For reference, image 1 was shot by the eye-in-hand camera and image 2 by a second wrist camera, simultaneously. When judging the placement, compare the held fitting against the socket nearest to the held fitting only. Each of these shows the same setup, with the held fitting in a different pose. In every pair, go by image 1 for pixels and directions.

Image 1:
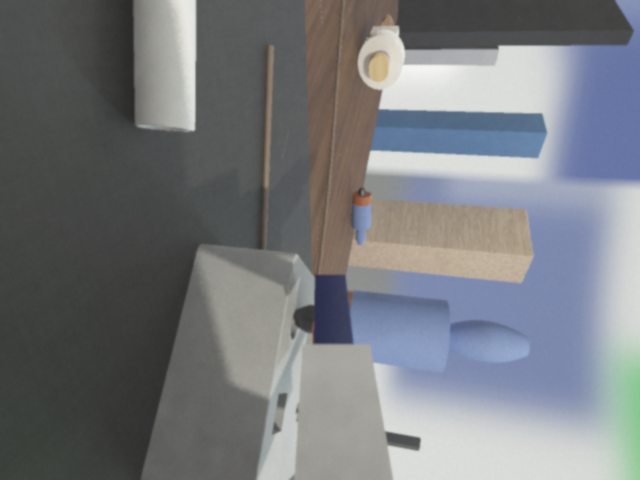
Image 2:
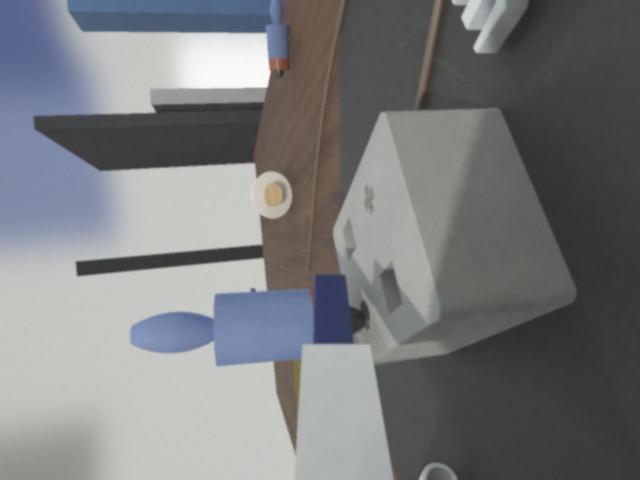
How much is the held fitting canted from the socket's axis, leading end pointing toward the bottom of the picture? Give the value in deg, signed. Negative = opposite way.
0
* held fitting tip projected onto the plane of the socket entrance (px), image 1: (295, 316)

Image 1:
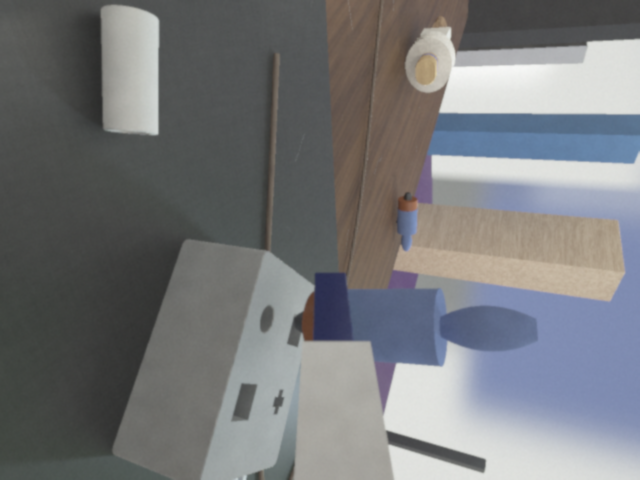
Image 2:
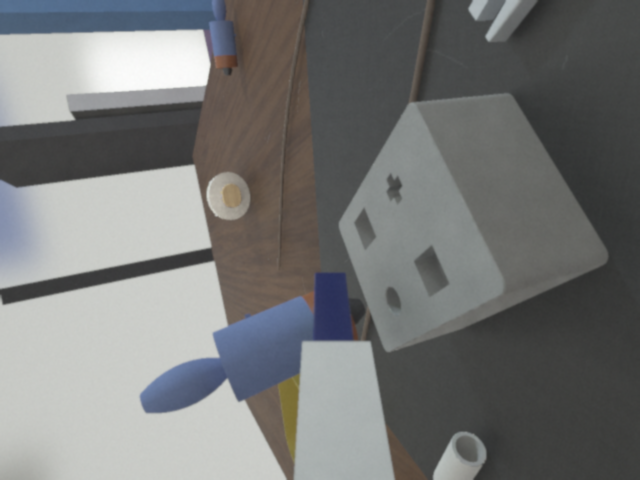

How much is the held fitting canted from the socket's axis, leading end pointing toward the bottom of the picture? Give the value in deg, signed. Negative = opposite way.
9
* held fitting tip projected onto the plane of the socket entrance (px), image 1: (269, 316)

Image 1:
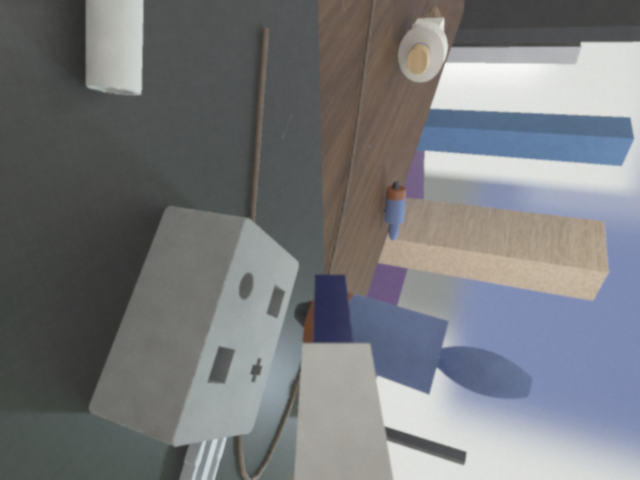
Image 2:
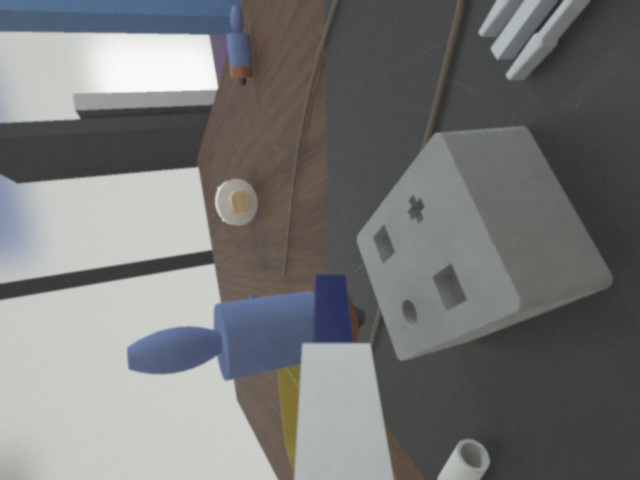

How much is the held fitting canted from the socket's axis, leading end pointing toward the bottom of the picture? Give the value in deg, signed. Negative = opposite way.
-5
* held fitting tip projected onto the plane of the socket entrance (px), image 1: (245, 298)
